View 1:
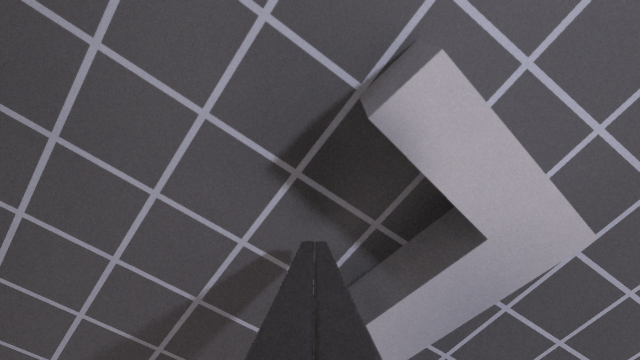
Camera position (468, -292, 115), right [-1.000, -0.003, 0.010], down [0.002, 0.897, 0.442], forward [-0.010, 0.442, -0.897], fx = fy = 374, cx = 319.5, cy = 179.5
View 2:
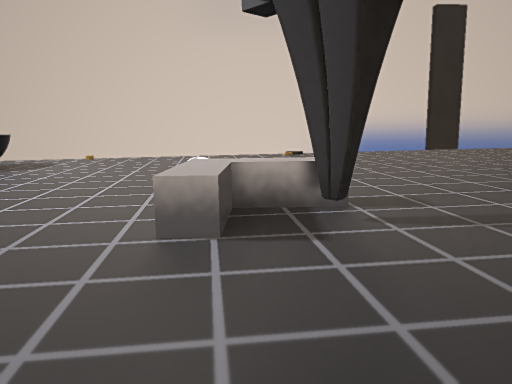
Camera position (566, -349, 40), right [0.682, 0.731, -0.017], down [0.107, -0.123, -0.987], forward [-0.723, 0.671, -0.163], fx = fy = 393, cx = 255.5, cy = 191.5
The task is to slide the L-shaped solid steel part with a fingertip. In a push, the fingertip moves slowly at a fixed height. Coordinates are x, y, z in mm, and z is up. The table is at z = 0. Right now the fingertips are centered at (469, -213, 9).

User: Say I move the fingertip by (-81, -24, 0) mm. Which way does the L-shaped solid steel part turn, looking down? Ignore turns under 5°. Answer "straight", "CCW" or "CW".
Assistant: CW

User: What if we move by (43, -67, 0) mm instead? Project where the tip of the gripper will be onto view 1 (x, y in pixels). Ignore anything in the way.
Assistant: (150, 43)

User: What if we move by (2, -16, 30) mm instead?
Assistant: (305, 268)

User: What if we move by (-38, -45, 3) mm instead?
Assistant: (446, 125)
